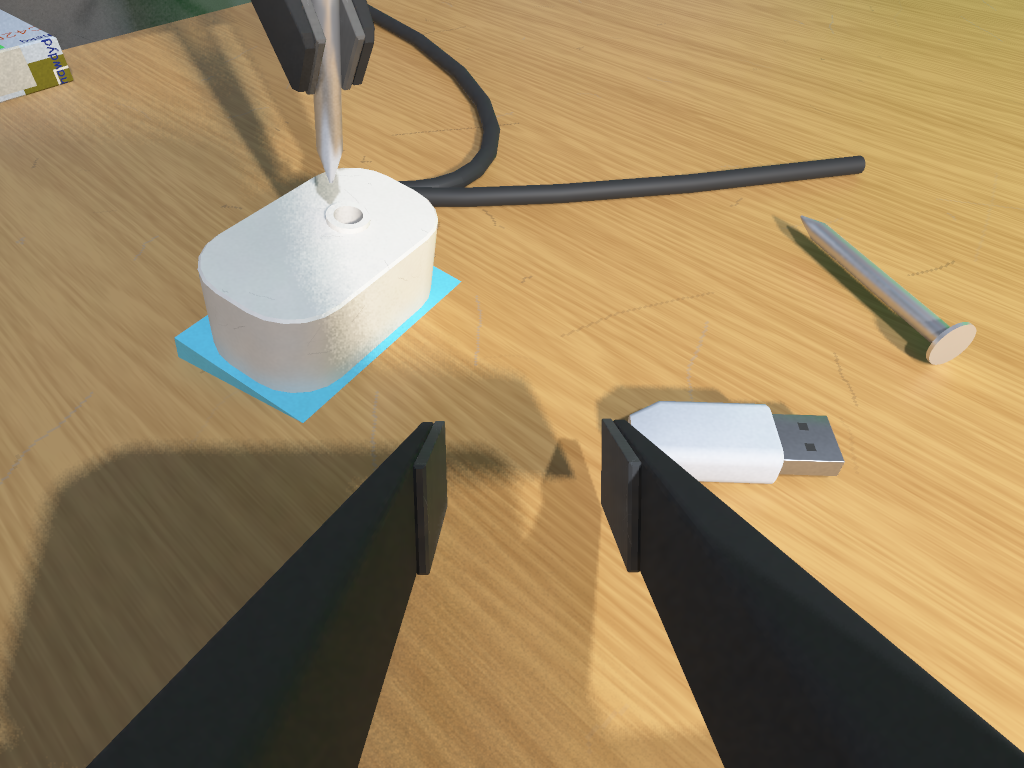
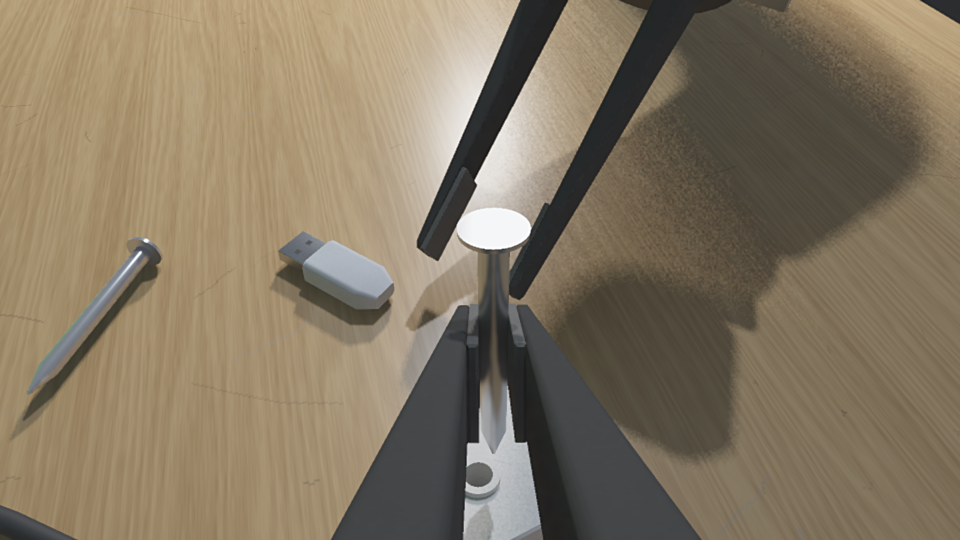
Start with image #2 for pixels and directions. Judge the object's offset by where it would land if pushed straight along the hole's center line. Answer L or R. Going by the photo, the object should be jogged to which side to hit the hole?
L

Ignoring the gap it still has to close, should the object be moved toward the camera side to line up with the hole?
No
